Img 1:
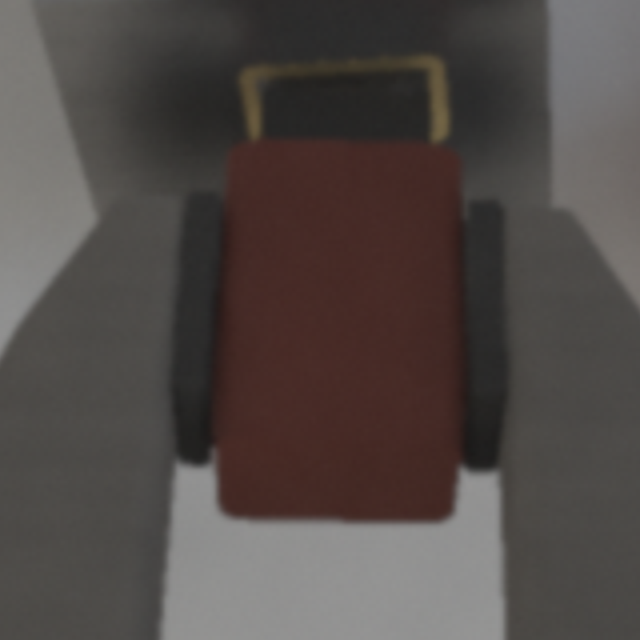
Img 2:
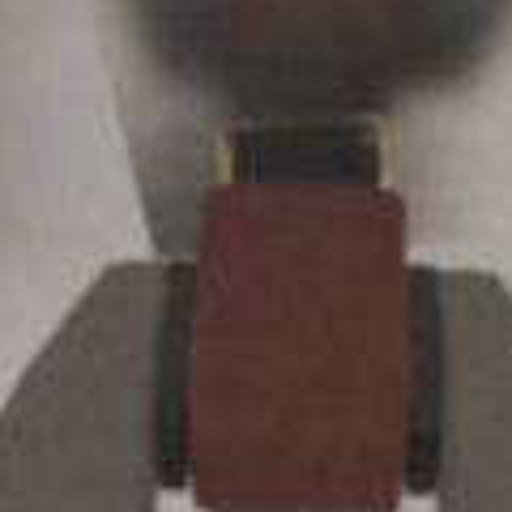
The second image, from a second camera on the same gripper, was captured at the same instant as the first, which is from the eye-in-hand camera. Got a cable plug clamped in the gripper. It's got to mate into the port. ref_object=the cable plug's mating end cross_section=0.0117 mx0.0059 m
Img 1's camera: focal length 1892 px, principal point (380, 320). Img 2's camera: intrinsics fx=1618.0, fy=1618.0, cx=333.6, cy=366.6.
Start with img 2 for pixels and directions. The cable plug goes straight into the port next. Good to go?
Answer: Not yet. Turn the cable plug 7 deg anticlockwise, as seen from its tail end. Then slide it straight in.
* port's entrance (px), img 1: (345, 104)
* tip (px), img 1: (345, 119)
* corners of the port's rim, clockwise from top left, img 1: (254, 77), (428, 66), (434, 130), (266, 141)
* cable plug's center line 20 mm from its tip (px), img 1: (340, 345)
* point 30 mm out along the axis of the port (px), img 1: (343, 456)
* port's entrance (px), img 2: (305, 155)
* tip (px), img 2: (305, 168)
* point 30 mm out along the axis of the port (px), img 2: (293, 458)
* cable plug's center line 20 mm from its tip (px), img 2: (300, 362)
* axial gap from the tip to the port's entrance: 1 mm
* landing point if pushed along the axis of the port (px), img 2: (305, 155)
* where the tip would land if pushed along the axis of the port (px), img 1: (345, 104)
